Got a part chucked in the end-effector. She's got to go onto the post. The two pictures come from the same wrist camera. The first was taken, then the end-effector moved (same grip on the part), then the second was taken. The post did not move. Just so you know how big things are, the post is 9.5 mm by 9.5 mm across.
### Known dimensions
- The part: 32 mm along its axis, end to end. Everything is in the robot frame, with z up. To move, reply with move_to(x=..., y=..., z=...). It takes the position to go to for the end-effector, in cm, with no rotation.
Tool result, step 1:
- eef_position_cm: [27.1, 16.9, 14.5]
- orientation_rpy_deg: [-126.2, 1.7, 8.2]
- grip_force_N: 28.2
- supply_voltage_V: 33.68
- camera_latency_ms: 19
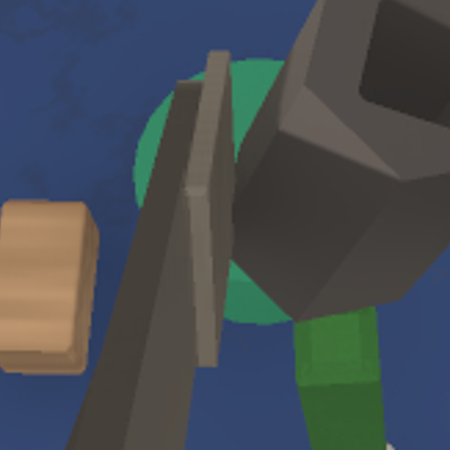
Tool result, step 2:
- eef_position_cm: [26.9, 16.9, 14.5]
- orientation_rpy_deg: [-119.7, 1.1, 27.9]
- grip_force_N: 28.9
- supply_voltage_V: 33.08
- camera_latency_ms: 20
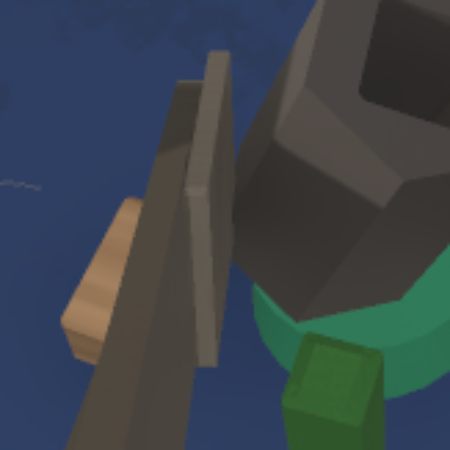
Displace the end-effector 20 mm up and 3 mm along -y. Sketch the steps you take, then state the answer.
Now at [26.9, 16.9, 14.5]
Move by [0.0, -0.3, 2.0]
x: 26.9 + 0.0 = 26.9
y: 16.9 - 0.3 = 16.6
z: 14.5 + 2.0 = 16.5
=> move_to(x=26.9, y=16.6, z=16.5)
